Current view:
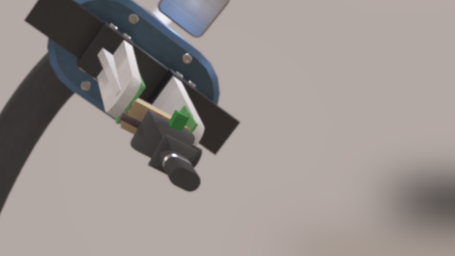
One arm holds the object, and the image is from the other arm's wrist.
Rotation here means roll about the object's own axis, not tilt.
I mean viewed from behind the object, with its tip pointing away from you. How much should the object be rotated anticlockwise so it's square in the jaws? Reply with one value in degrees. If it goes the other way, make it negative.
7
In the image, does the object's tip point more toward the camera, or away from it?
Toward
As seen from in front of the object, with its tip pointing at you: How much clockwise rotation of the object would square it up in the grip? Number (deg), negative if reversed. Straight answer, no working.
7
